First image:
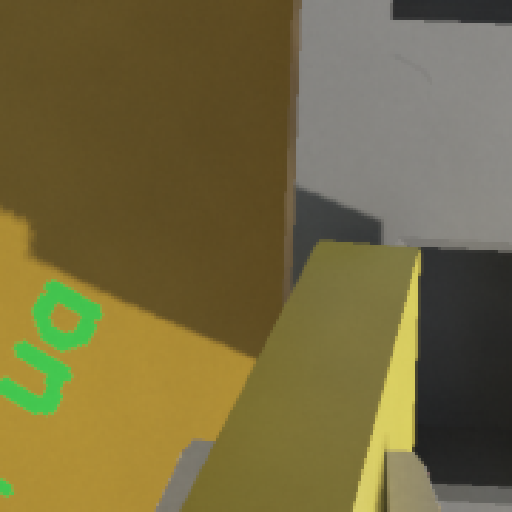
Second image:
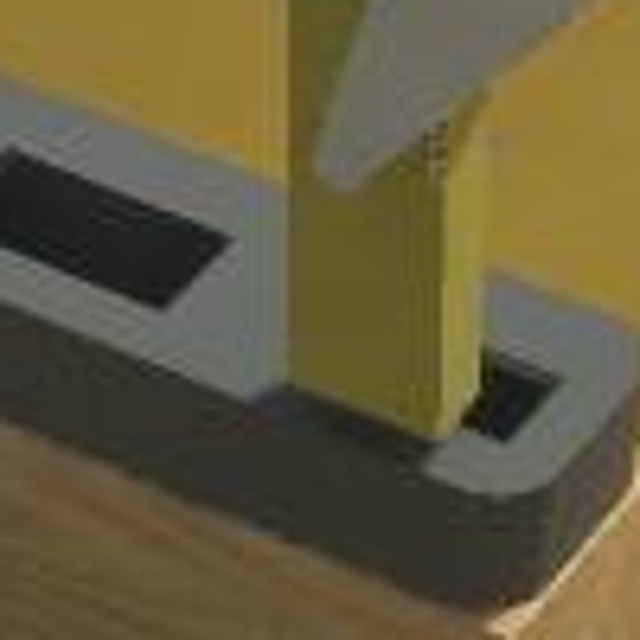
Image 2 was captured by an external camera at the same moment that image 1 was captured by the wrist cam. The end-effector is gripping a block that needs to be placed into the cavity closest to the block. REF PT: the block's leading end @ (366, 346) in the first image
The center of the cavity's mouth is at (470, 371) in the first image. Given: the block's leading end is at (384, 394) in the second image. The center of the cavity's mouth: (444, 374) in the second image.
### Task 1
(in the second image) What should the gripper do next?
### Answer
Swing the block's tail end 3.3° right and 6.2° farther from the camera, pivoting on its tip. Shift the block 5.9 mm right and 7.0 mm farther from the camera. Then guide it straight in.
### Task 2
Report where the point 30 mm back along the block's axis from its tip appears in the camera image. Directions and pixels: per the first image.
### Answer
(321, 489)
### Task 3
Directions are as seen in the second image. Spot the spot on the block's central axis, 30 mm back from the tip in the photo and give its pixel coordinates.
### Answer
(387, 171)
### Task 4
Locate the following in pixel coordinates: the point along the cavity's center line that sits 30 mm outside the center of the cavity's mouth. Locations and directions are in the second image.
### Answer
(469, 133)
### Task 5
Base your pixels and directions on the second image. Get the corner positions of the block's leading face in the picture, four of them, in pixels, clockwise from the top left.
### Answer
(333, 347), (467, 400), (435, 441), (300, 387)
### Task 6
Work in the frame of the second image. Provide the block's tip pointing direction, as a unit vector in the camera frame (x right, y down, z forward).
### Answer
[0.02, 0.58, 0.81]
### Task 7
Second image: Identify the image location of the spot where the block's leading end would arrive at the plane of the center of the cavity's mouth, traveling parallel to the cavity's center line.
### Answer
(382, 411)
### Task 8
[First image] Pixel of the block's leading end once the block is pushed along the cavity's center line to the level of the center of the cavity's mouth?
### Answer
(365, 338)
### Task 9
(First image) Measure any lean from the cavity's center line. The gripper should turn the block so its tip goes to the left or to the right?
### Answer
So the tip goes to the left.
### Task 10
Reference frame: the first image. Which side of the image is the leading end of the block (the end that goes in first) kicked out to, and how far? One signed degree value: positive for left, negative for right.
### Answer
-6.8°
